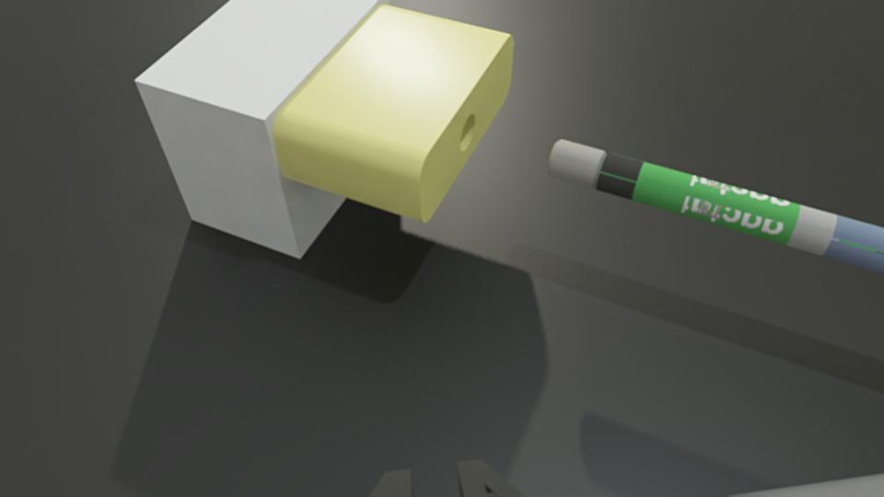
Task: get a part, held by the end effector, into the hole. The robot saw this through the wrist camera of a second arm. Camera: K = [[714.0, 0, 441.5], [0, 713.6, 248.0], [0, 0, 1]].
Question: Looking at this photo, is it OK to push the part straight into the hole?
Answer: Yes. It's lined up and straight, so guide it straight in.

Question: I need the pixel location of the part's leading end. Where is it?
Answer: (552, 157)

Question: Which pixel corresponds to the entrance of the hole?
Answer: (467, 132)

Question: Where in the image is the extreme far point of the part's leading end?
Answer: (555, 157)

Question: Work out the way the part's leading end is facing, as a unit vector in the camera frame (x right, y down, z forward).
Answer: [-0.91, -0.31, 0.28]

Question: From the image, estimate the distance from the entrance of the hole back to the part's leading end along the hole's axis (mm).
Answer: 25.2

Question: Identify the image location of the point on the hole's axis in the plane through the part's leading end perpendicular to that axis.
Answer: (552, 156)

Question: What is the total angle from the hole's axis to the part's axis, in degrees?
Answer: 0
